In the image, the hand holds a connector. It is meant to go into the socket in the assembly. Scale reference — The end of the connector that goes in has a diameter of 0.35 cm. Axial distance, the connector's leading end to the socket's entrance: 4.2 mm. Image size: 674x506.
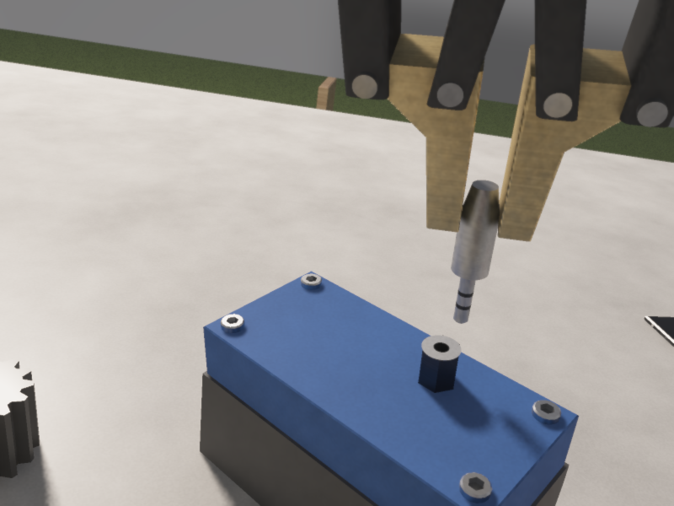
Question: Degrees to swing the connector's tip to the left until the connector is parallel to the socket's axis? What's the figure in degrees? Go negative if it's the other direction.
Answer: -1
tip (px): (460, 320)
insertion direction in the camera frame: [-0.03, 0.86, 0.51]
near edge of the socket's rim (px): (440, 352)
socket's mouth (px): (441, 347)
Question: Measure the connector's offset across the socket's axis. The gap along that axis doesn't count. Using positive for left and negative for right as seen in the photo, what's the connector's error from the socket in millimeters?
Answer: -3 mm
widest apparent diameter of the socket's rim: 16 px
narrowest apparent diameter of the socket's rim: 10 px
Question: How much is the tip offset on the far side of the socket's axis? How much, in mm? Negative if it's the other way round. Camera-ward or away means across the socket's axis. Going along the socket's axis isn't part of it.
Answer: 6
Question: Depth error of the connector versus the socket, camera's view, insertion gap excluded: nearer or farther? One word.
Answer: farther
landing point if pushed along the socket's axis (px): (458, 334)
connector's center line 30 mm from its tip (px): (481, 206)
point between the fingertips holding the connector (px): (479, 215)
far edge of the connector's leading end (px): (460, 317)
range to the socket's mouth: 15.3 cm
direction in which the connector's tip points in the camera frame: [-0.05, 0.86, 0.51]
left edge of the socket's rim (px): (433, 346)
